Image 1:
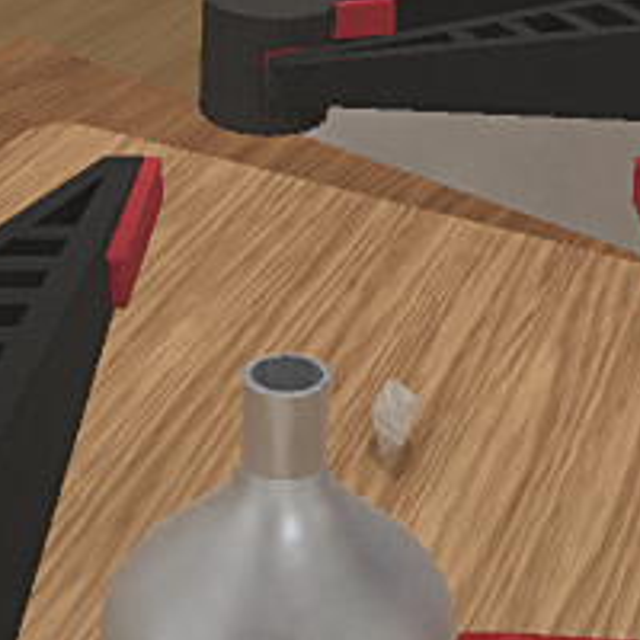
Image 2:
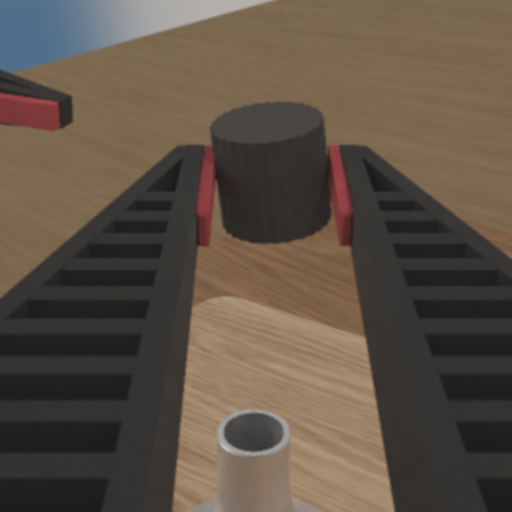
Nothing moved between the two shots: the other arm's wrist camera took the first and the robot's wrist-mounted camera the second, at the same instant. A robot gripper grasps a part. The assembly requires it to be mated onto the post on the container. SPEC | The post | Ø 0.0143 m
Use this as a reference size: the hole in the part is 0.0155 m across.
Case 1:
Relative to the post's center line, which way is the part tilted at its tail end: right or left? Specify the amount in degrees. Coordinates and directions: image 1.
right, 1.7°
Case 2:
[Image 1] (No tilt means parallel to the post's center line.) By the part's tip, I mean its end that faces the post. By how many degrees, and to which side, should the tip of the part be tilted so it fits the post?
1.7° to the right
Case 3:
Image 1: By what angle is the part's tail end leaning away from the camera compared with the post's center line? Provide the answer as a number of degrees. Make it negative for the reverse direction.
-5.6
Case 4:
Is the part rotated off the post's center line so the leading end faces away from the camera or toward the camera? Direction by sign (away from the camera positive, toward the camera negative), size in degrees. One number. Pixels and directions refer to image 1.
+5.6
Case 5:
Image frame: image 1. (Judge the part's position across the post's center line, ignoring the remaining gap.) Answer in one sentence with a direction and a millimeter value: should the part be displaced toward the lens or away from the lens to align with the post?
It should be displaced 2.8 mm toward the lens.
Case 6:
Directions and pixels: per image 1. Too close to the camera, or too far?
Too far.
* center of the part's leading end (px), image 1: (264, 108)
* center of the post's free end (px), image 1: (286, 373)
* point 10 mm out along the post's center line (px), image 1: (288, 317)
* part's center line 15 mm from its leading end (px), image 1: (269, 16)
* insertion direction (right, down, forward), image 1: [-0.05, 0.93, 0.35]
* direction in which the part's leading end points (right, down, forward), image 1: [-0.08, 0.89, 0.44]
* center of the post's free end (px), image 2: (253, 431)
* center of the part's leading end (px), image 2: (276, 218)
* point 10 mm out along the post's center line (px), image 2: (253, 388)
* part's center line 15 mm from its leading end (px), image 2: (268, 140)
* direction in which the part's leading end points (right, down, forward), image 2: [0.10, 0.92, 0.37]
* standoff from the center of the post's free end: 43.9 mm
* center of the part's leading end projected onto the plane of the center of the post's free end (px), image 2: (275, 420)
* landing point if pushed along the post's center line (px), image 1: (257, 364)
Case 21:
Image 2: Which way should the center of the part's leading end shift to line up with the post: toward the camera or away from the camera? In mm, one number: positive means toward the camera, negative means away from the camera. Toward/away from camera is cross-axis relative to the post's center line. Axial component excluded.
+3.5
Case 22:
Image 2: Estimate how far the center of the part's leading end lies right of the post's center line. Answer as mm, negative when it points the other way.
+4.1
